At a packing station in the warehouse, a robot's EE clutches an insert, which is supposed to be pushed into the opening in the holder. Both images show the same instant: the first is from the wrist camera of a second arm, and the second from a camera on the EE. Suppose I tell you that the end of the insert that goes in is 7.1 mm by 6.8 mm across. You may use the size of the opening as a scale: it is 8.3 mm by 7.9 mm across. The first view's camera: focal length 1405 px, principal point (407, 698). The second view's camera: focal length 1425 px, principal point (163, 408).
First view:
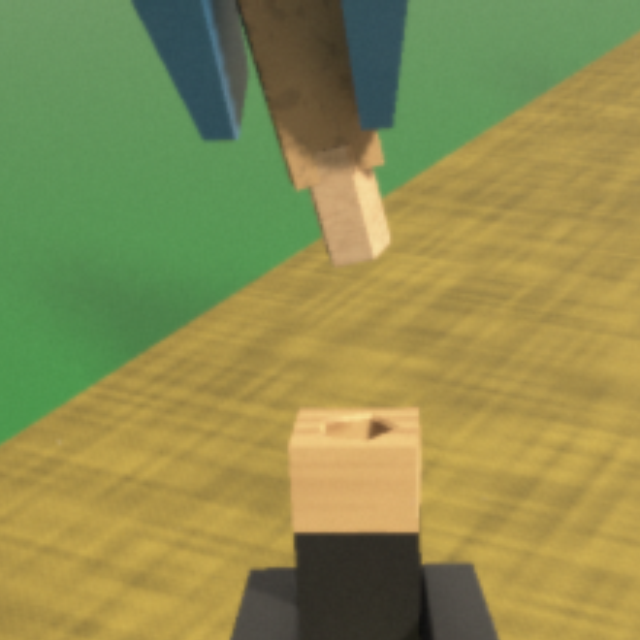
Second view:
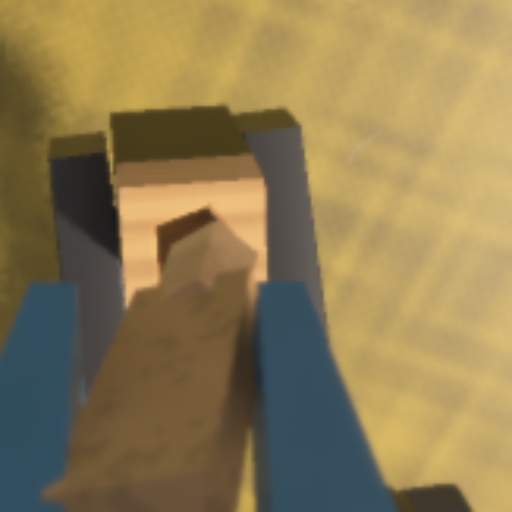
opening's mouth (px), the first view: (356, 426)
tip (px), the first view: (358, 253)
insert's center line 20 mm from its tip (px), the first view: (305, 57)
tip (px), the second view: (215, 259)
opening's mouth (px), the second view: (194, 250)
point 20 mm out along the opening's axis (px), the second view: (213, 322)
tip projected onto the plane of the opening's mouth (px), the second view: (197, 203)
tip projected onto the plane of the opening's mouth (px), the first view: (363, 413)

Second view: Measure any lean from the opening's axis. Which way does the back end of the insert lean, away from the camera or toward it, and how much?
Away from the camera, 4 degrees.

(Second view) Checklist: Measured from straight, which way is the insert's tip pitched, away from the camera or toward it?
The tip is pitched 4° toward the camera.

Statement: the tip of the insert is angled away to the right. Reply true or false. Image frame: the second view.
true

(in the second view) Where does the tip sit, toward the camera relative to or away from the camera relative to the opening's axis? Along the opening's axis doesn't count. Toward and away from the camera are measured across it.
toward

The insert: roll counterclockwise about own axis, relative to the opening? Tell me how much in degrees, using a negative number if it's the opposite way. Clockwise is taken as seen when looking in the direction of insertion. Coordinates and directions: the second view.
13
